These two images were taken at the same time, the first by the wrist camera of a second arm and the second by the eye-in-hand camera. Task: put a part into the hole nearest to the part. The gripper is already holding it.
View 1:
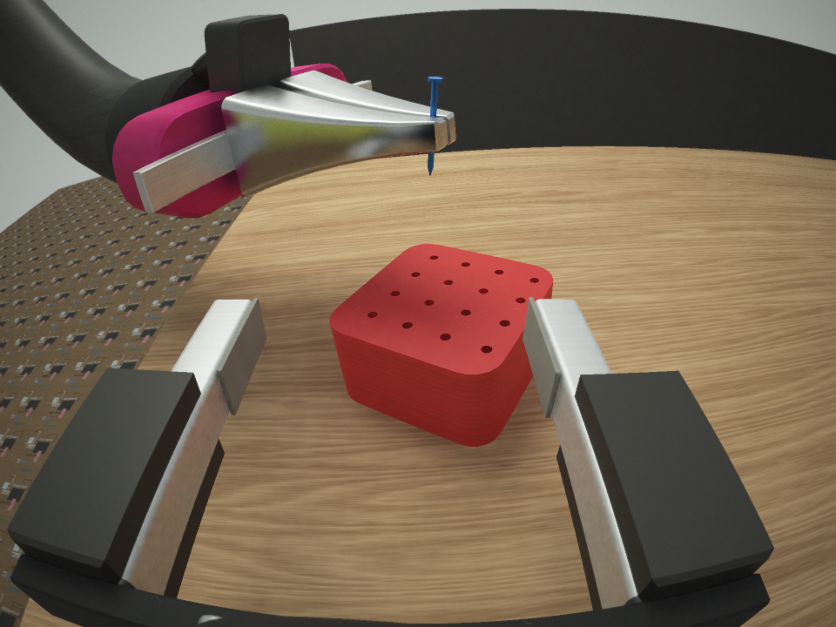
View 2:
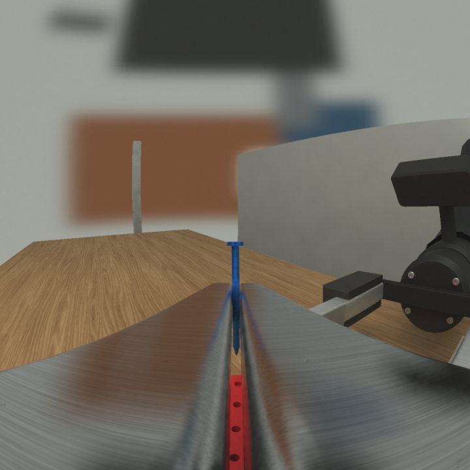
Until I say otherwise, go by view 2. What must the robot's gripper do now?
Tilt the part's back end 8 degrees toward the camera, pivoting on its tip. Shift the part 4 mm away from the camera. Then guide it straight in.
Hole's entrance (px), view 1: [448, 282]
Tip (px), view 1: [430, 175]
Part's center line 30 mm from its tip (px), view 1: [434, 90]
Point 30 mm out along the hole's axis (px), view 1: [443, 210]
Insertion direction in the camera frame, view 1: [0.09, 0.81, 0.59]
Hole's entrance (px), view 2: [235, 428]
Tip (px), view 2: [236, 355]
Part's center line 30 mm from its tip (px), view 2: [235, 257]
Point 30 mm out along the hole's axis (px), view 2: [236, 377]
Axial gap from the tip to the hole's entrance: 43 mm
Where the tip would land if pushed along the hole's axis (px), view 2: [236, 436]
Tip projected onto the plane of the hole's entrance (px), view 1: [438, 280]

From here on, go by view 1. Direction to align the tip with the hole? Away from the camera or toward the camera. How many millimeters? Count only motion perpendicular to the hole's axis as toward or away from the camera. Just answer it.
Toward, 2 mm
